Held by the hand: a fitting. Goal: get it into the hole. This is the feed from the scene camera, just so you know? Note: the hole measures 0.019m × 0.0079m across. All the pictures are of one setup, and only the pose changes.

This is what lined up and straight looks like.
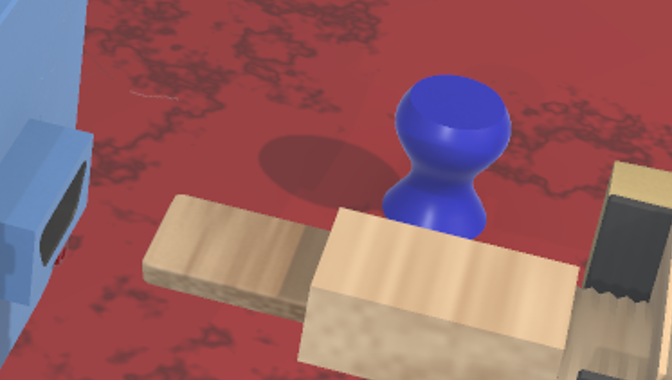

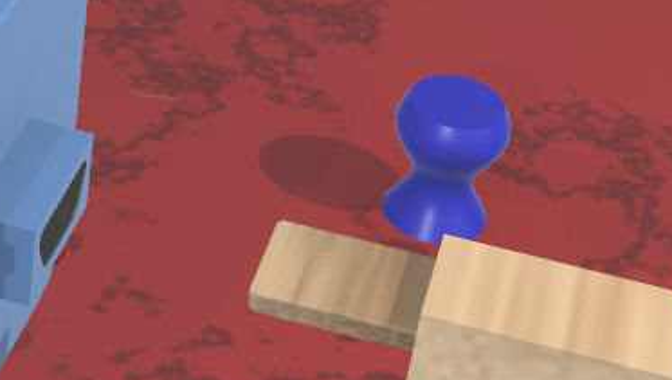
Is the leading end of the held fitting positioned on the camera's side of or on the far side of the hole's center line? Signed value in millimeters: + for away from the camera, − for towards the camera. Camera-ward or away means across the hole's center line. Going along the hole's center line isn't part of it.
0
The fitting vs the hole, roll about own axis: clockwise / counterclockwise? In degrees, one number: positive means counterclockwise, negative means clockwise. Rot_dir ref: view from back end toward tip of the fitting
0
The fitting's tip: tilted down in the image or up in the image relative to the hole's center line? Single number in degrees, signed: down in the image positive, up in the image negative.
0
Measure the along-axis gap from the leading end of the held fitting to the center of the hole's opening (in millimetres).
29 mm

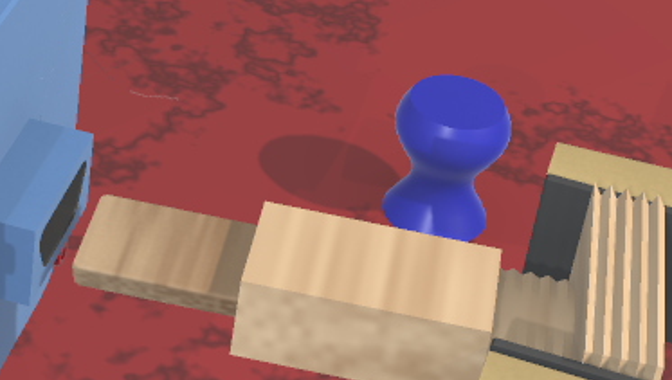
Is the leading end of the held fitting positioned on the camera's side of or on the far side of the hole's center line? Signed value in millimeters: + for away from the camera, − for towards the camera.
+3
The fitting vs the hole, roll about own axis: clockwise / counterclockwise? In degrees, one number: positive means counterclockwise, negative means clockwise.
0
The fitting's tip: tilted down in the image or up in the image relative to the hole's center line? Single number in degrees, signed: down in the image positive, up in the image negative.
+3
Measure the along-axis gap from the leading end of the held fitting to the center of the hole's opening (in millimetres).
4 mm

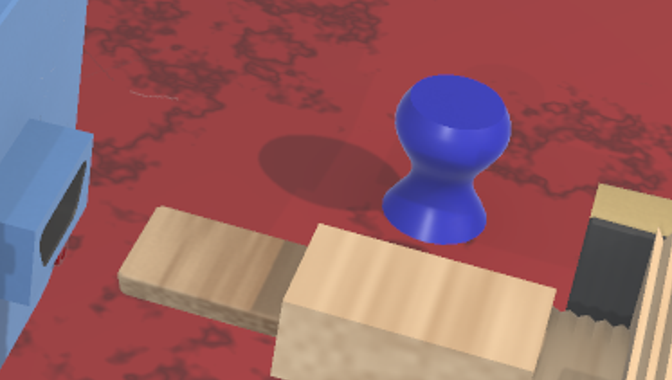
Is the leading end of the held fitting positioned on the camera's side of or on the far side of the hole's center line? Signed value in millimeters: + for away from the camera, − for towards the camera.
+1
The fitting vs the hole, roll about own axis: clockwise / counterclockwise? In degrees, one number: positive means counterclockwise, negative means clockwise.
0
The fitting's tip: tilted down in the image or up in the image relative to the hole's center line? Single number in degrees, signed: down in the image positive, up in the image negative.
-2
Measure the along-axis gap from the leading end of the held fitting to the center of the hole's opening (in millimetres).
11 mm
